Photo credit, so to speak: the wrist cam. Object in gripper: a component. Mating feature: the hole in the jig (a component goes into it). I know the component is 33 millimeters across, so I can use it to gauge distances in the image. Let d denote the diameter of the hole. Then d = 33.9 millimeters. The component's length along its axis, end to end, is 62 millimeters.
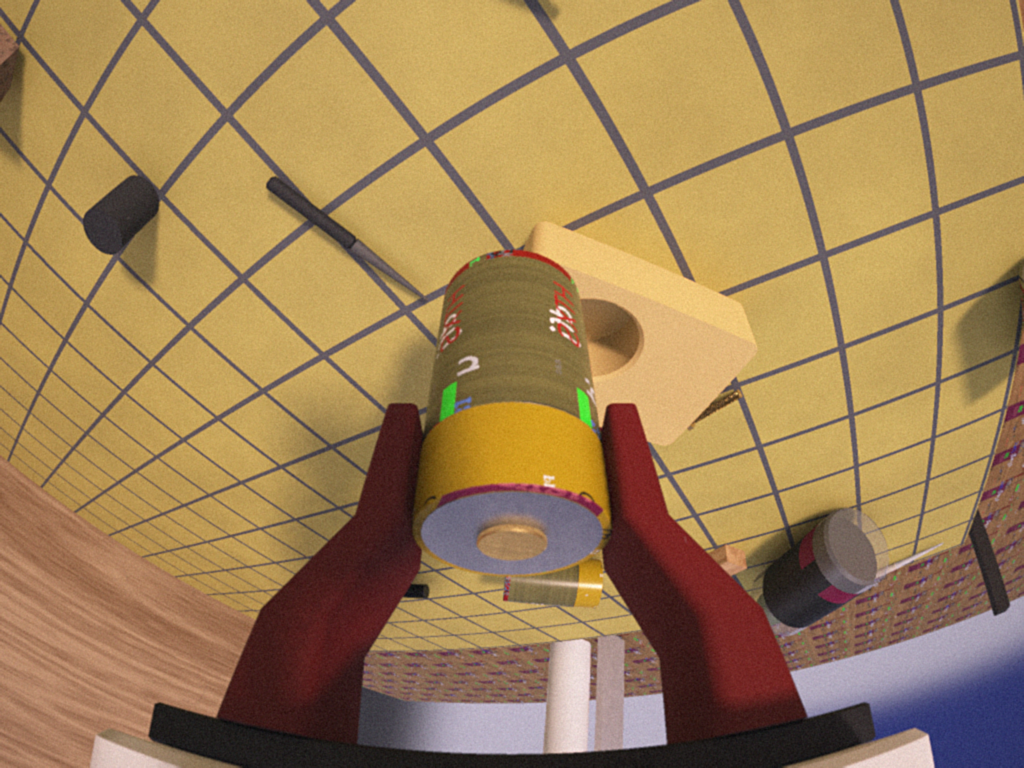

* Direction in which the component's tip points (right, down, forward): [0.00, -0.72, 0.69]
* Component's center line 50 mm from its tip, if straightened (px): (487, 483)
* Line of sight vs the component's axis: 38°
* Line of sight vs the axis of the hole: 42°

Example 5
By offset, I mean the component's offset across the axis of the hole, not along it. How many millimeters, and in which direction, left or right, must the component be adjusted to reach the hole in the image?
21.4 mm, right

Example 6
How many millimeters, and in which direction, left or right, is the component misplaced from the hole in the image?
21.4 mm, left
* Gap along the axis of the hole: 27.8 mm

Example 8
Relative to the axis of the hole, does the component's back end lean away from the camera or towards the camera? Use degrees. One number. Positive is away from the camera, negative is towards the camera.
0
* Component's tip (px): (511, 307)
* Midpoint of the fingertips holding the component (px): (512, 442)

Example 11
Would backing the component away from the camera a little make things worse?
No

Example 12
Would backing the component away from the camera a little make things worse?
No
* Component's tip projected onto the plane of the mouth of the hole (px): (520, 246)

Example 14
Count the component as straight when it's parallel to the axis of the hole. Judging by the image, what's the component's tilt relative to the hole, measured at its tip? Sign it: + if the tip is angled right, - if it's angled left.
-5°
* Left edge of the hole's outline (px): (535, 341)
